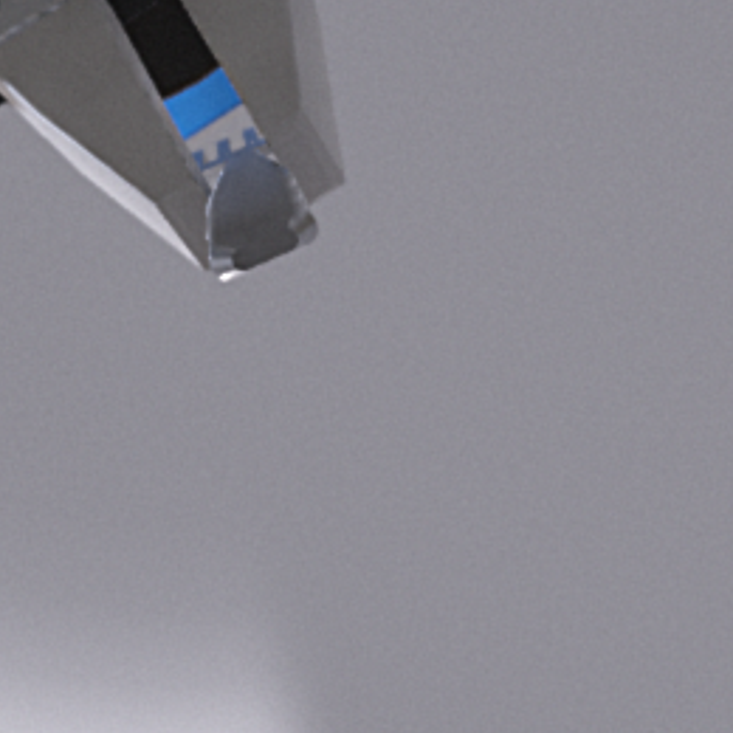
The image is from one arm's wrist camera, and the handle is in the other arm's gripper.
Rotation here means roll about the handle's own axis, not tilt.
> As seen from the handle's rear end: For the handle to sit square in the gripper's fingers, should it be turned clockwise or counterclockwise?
clockwise
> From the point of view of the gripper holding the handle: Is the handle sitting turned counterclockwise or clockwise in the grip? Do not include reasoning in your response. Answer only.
counterclockwise
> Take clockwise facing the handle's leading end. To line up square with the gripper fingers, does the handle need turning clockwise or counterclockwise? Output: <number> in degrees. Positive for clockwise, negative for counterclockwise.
-9
